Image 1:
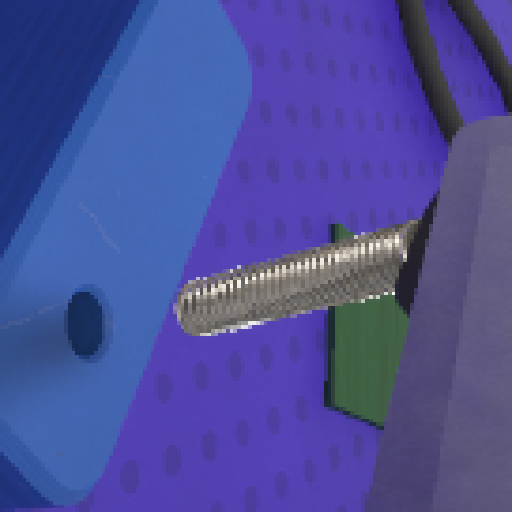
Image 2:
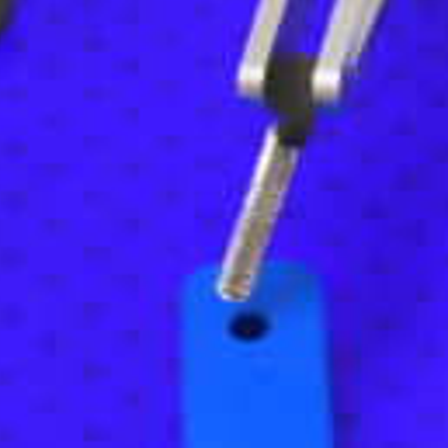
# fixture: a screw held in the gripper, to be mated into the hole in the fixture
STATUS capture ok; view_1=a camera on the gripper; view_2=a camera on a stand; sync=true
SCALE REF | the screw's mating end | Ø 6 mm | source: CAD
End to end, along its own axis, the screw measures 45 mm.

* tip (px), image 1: [196, 308]
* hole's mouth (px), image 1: [90, 322]
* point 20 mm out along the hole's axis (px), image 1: [265, 299]
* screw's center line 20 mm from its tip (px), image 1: [329, 275]
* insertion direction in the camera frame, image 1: [-0.95, 0.17, 0.27]
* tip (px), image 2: [231, 292]
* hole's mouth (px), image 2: [248, 325]
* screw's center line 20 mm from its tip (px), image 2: [265, 194]
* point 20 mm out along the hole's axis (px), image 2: [244, 240]
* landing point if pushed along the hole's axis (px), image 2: [233, 335]
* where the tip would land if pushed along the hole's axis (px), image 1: [110, 320]
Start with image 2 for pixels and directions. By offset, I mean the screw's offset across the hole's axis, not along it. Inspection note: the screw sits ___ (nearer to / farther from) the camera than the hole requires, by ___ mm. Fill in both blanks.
Nearer to, 2.4 mm
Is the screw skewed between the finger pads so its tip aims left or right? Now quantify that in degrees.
22° left
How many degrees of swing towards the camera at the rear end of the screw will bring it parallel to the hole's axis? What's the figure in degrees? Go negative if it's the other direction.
12
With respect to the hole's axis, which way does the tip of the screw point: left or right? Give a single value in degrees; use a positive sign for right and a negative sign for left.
-18
